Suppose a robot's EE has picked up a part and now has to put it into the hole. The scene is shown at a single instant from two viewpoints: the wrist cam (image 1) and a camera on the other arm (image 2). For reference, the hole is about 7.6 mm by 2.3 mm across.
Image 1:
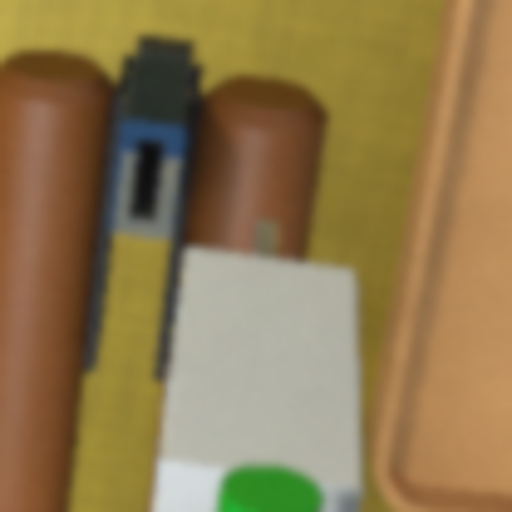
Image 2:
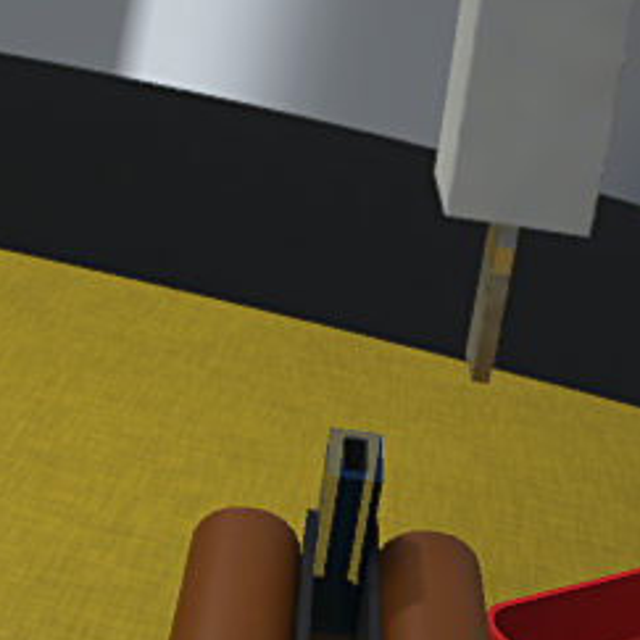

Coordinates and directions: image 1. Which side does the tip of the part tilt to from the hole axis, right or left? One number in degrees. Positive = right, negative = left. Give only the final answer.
0.4

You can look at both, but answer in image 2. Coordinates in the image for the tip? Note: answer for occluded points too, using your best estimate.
(477, 369)

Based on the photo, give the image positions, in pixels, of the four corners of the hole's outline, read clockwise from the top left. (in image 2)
(345, 435), (366, 438), (366, 472), (344, 469)

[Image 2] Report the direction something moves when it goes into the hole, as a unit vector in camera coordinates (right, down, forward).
[-0.12, 0.87, 0.48]

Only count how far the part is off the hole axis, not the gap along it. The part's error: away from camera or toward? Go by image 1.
Away from the camera.

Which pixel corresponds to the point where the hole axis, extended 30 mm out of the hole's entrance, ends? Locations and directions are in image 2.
(400, 174)

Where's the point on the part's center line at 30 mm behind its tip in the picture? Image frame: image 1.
(253, 426)

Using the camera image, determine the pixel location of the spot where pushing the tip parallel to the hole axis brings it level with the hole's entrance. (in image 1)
(263, 203)

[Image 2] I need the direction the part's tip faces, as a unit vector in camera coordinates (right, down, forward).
[-0.11, 0.87, 0.48]

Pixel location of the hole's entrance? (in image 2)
(355, 453)

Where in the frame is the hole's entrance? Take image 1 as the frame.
(146, 180)

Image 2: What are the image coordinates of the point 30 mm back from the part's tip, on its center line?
(530, 75)

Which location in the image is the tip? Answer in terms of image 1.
(262, 256)

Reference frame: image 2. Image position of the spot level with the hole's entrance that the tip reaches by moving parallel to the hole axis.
(456, 470)
